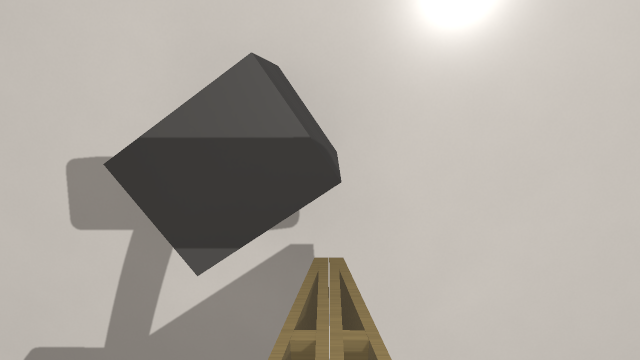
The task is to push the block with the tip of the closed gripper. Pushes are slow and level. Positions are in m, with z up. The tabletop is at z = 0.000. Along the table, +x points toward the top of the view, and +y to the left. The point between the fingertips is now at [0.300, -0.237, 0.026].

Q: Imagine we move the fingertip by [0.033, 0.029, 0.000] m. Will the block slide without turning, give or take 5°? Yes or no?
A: No
